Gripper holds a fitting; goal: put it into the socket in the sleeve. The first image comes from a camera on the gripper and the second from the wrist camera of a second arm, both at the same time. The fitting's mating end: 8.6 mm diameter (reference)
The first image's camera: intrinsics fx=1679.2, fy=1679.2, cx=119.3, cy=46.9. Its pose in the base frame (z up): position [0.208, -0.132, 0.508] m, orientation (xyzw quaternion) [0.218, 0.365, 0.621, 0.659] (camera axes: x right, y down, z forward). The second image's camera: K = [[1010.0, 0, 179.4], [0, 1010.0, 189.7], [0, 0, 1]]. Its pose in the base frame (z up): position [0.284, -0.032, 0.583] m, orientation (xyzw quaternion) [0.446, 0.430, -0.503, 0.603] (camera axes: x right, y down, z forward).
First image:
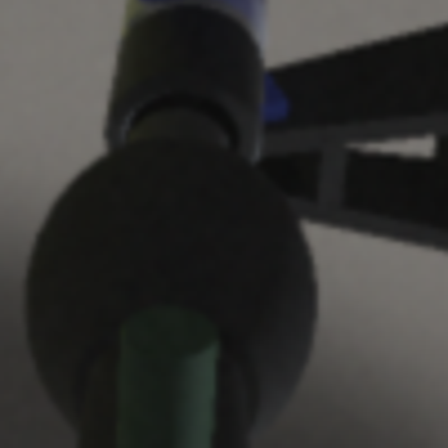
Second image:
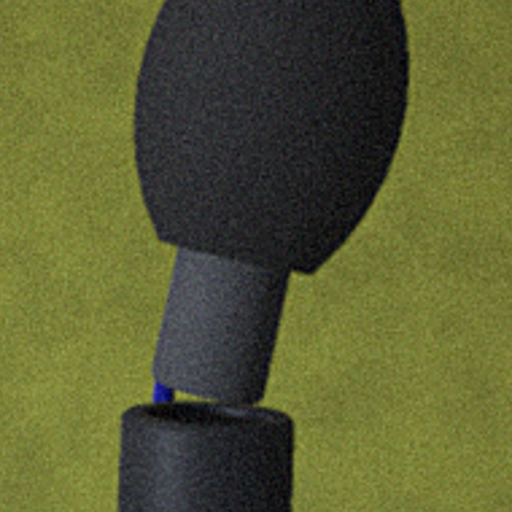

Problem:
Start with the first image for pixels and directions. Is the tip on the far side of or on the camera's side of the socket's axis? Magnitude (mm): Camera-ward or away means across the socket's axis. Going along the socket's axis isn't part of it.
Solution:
0 mm
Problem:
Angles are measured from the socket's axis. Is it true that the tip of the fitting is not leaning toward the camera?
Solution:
Yes
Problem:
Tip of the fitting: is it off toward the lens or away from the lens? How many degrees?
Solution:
Away from the lens, 11°
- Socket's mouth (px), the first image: [181, 141]
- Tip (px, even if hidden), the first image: [177, 155]
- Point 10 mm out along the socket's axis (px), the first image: [173, 217]
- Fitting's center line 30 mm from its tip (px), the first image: [167, 358]
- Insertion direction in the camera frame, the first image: [0.10, -0.53, 0.84]
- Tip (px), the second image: [206, 388]
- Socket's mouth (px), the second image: [208, 412]
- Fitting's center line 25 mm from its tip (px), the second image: [278, 58]
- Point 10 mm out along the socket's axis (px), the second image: [212, 276]
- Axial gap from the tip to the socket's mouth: 2 mm
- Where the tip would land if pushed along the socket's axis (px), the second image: [205, 412]
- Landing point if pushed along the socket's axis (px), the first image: [179, 142]
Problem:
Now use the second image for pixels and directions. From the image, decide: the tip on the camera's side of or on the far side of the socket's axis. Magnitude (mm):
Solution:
0 mm
